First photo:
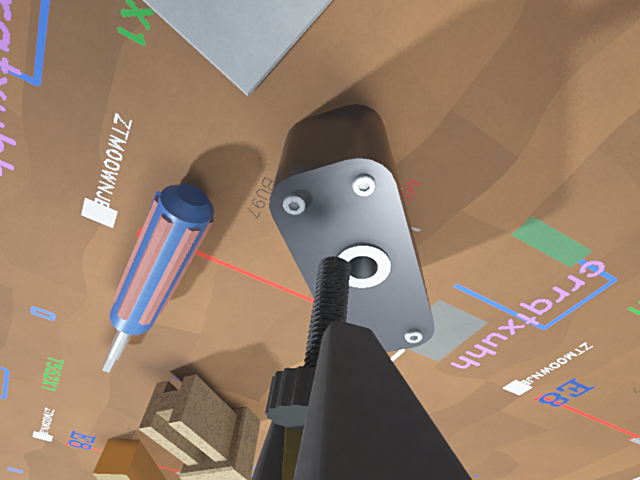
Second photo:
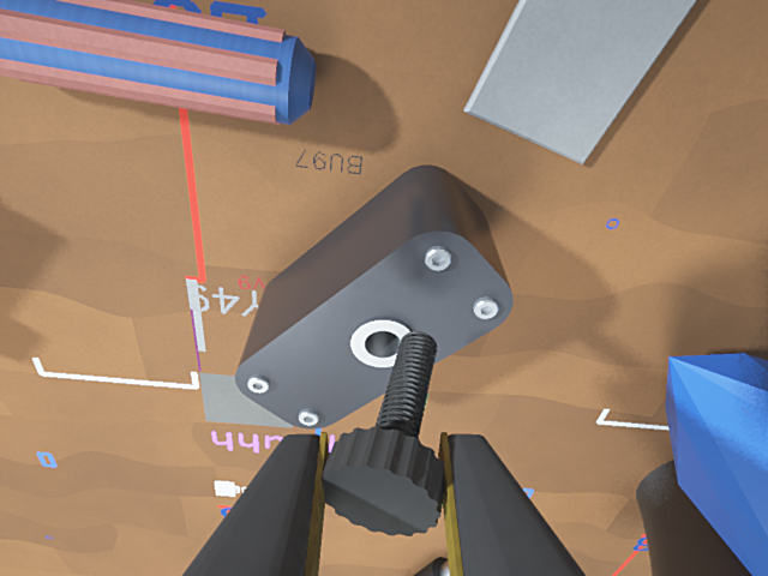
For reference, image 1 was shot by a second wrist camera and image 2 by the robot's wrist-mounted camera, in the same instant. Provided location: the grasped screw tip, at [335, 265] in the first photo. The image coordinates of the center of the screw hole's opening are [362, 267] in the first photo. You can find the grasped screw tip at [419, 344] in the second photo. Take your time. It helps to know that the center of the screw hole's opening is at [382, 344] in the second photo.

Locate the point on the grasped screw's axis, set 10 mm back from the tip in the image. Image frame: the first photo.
[329, 314]

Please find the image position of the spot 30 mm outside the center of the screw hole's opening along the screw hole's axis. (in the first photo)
[369, 400]

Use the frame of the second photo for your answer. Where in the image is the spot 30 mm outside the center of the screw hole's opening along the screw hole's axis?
[382, 499]

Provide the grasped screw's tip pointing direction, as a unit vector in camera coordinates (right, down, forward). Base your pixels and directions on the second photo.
[0.23, -0.59, 0.77]

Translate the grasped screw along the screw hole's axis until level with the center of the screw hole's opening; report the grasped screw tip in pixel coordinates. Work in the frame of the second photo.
[416, 308]

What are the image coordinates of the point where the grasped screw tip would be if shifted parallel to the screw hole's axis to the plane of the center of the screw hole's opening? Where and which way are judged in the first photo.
[335, 235]

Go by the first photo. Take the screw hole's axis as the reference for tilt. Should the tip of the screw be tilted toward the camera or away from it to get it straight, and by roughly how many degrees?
Away from the camera, 12°

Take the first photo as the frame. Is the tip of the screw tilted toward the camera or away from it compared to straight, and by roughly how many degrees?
Toward the camera, 12°

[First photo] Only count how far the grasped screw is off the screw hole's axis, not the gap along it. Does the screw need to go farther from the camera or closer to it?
Farther from the camera, by 8.8 mm.

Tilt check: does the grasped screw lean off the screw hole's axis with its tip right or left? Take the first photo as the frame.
Right

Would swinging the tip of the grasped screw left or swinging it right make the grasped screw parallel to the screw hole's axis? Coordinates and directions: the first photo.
Left
